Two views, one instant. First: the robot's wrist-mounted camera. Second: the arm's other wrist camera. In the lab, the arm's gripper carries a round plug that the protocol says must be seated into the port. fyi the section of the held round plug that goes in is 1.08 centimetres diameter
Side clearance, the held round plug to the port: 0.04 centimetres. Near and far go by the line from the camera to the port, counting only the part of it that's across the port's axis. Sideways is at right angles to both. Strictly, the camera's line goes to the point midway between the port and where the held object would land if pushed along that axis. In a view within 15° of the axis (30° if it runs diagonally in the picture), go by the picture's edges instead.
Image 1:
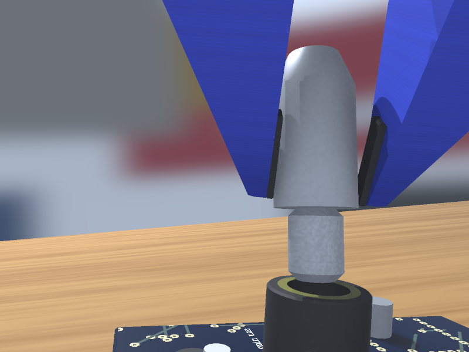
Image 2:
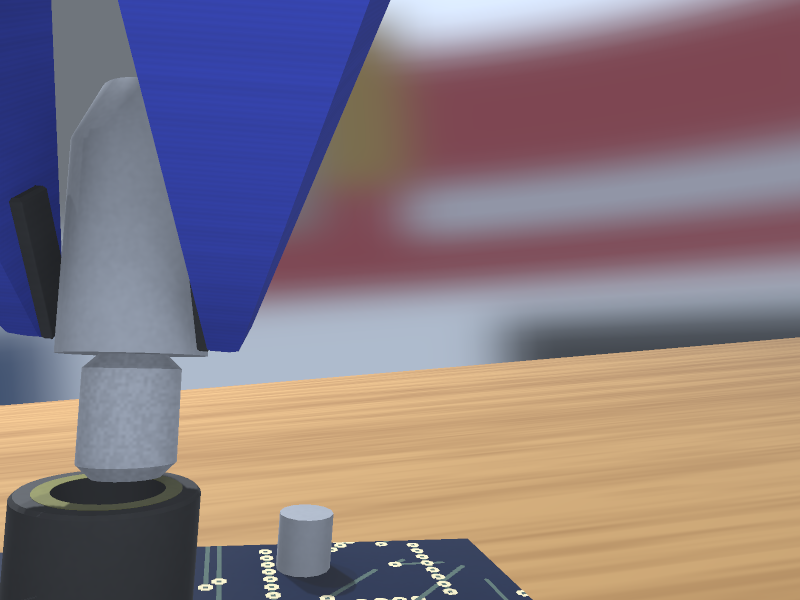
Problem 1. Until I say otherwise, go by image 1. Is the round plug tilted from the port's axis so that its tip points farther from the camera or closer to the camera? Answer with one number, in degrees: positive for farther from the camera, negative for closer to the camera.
-4
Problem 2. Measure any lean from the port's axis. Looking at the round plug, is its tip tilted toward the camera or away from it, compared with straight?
toward
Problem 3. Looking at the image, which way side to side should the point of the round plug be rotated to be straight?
Left
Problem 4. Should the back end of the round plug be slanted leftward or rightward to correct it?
It should be slanted rightward.
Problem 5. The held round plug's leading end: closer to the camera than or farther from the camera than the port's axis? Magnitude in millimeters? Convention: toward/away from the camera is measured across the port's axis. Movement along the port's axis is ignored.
3.4 mm farther
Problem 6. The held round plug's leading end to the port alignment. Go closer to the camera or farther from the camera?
closer
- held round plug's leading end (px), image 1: (315, 279)
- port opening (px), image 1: (318, 287)
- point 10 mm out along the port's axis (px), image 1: (321, 233)
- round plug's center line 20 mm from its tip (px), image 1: (314, 178)
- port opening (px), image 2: (109, 489)
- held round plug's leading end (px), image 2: (126, 476)
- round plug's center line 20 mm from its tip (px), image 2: (137, 304)
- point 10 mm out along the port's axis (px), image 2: (117, 397)
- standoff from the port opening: 0.5 mm
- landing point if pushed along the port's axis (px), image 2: (125, 481)
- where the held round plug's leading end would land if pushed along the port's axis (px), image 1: (315, 282)
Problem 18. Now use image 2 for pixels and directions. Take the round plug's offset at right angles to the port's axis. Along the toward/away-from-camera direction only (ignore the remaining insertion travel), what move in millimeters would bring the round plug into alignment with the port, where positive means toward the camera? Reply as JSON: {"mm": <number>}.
{"mm": 3.0}
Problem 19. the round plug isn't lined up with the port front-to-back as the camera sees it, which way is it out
back, away from the camera
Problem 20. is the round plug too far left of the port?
no
